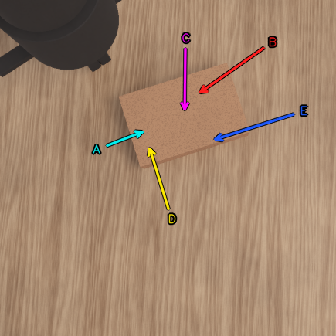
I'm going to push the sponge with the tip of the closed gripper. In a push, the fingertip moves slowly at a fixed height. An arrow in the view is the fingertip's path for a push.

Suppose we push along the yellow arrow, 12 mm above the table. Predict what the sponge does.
It slides, and turns clockwise by about 20° (seen from above).
